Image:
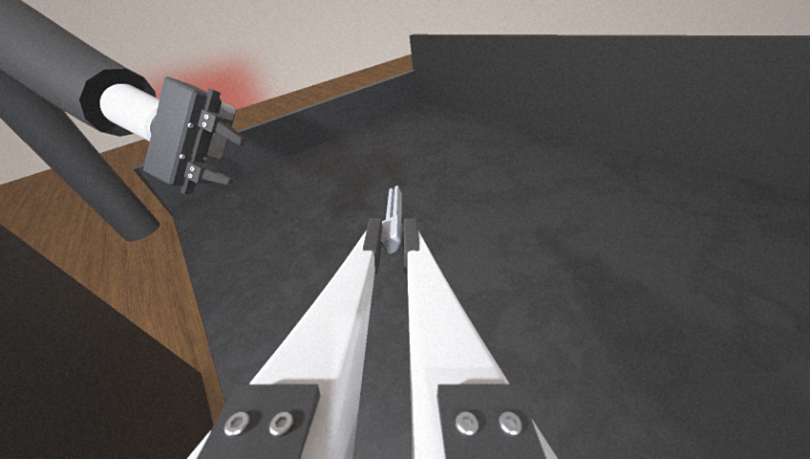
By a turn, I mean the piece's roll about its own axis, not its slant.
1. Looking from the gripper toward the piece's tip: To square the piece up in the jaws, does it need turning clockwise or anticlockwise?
clockwise
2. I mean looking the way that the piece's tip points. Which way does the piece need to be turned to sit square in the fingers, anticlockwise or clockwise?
clockwise
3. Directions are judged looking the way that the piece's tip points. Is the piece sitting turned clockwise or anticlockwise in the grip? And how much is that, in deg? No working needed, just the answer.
anticlockwise, 25.2°
